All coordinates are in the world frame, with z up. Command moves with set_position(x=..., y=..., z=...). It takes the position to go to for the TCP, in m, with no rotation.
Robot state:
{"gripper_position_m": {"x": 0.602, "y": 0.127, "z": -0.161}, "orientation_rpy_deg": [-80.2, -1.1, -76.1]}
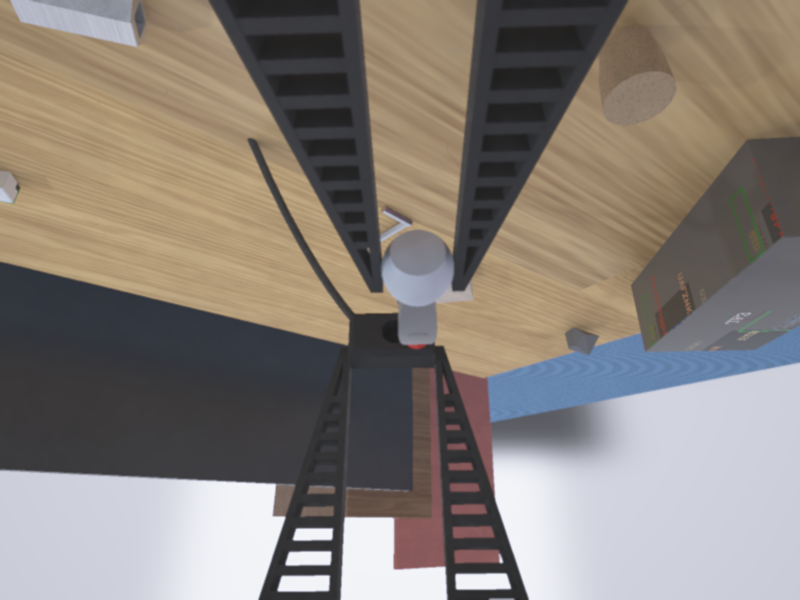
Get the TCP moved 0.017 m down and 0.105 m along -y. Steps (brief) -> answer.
Now at {"x": 0.602, "y": 0.127, "z": -0.161}
Move by {"x": 0.000, "y": -0.105, "z": -0.017}
x: 0.602 + 0.000 = 0.602
y: 0.127 - 0.105 = 0.022
z: -0.161 - 0.017 = -0.178
=> set_position(x=0.602, y=0.022, z=-0.178)
